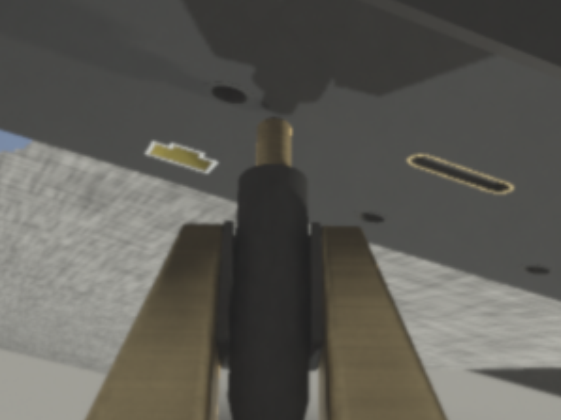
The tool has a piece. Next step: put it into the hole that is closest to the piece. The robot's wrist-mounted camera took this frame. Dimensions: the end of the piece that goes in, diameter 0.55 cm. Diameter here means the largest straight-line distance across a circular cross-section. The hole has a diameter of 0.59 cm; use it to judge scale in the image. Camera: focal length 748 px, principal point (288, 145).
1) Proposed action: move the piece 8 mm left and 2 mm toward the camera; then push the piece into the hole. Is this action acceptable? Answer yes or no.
No. Tilt the piece's rear end 9 degrees left and 13 degrees away from the camera, pivoting on its tip. Then make that move, and guide it straight in.
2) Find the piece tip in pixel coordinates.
(274, 124)
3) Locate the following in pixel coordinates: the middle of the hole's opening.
(229, 94)
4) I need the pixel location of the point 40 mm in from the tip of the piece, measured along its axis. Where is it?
(269, 371)
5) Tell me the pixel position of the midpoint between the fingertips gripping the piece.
(271, 239)
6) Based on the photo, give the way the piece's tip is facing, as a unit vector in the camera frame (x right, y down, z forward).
[0.01, -0.82, 0.57]
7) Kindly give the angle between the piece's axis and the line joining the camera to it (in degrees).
54 degrees
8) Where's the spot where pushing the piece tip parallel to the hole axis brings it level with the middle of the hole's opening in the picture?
(276, 112)
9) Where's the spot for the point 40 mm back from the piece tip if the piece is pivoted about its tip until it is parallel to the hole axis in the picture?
(216, 378)
